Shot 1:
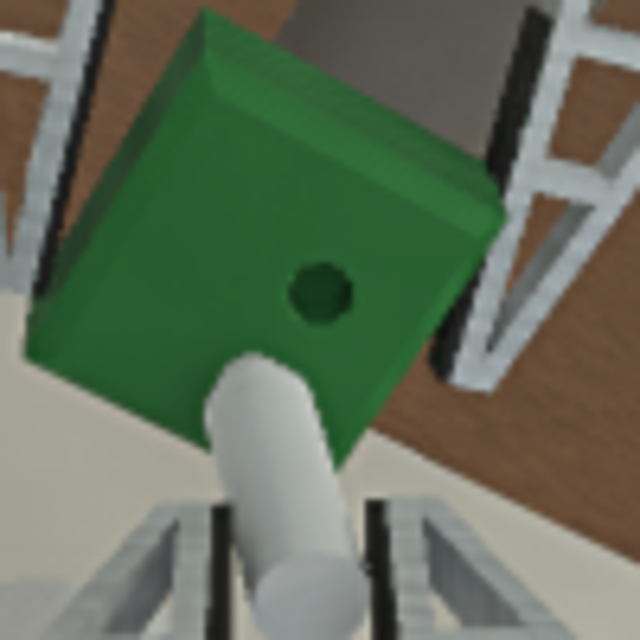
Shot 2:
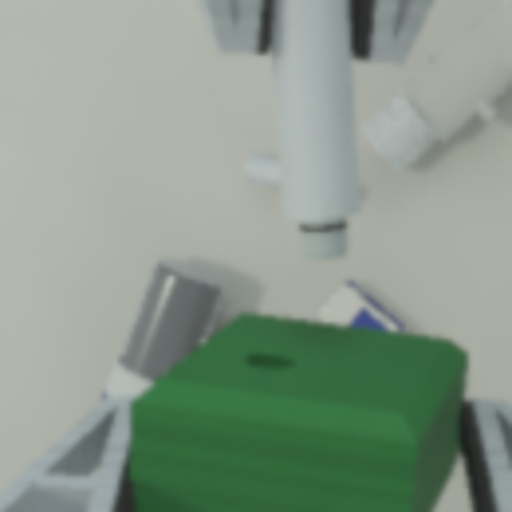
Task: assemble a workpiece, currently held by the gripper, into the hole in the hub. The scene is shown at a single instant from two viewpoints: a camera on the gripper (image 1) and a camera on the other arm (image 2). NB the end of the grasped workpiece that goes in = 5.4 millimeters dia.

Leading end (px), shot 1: (250, 382)
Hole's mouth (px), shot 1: (320, 294)
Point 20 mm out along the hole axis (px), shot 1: (335, 398)
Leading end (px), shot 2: (325, 255)
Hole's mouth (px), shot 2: (271, 359)
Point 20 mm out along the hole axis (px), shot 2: (279, 182)
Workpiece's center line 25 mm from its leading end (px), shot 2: (309, 31)
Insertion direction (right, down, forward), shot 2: [-0.05, 0.94, 0.33]
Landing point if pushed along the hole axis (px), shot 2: (320, 350)
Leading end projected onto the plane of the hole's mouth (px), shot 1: (246, 325)
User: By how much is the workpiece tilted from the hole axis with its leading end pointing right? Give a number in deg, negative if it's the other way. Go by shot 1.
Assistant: -6
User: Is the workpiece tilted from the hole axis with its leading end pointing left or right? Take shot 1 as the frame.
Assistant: Left
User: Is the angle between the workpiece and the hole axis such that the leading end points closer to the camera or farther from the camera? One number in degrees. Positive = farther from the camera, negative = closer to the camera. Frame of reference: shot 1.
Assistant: -5
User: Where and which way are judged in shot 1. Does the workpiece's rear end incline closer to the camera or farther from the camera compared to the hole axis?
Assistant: Farther
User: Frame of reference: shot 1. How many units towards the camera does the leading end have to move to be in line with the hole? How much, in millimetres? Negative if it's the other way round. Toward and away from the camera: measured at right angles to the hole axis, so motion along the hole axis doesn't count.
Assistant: 2.2
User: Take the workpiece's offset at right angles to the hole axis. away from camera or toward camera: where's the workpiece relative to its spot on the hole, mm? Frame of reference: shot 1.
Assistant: away from camera, 2.2 mm
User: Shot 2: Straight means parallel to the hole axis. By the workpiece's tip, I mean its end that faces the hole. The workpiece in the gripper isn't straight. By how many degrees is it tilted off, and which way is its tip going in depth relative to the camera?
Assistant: 2°, tip toward the camera
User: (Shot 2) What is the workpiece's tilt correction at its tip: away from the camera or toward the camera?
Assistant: The tip needs 2° away from the camera.
